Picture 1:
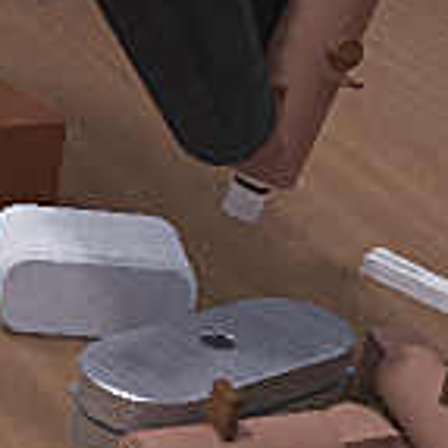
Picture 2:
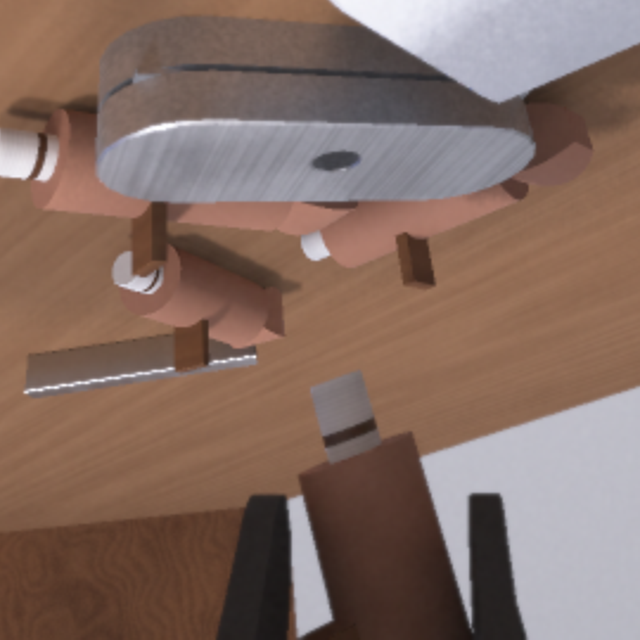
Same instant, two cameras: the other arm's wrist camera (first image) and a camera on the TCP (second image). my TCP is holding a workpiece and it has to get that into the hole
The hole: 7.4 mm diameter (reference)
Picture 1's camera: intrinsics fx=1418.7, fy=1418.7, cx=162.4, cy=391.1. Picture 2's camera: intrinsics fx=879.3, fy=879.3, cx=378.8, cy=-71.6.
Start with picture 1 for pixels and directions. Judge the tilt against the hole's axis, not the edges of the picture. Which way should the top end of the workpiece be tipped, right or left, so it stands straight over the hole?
It should be tipped left.

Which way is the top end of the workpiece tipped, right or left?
It's tipped right.

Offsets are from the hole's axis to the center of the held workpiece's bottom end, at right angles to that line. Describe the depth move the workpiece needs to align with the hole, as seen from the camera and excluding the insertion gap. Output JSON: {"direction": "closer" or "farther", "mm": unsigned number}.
{"direction": "farther", "mm": 4}

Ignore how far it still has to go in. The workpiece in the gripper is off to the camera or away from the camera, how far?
To the camera, 4 mm.

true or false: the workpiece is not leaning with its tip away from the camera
true

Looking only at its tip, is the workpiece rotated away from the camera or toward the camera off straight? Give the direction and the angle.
Toward the camera, 6°

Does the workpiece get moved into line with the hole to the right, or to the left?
right

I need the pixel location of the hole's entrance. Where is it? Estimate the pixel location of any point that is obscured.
[219, 340]

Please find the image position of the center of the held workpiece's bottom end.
[239, 213]

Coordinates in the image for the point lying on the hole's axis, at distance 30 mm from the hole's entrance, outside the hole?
[245, 207]

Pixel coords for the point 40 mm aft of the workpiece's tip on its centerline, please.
[324, 20]

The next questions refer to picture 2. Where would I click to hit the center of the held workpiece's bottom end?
[335, 378]

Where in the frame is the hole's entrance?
[335, 162]

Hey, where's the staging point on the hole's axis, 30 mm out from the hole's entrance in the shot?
[363, 375]

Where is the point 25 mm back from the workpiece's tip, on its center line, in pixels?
[395, 598]

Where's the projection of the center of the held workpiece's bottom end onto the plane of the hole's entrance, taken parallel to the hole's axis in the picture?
[311, 166]

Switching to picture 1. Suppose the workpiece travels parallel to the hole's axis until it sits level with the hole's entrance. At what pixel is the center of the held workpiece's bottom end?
[213, 347]

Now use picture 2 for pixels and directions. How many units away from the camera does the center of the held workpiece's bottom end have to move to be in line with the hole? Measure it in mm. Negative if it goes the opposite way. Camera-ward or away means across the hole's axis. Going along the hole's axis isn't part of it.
0
